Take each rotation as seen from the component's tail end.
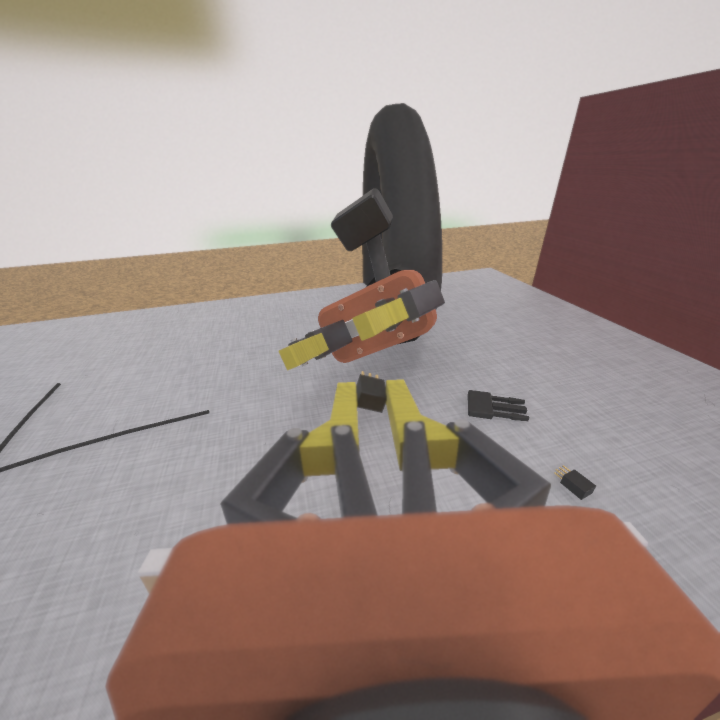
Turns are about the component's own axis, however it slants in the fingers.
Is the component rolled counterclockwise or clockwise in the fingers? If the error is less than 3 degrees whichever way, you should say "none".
clockwise
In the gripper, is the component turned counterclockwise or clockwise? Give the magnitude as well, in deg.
clockwise, 18.4 degrees
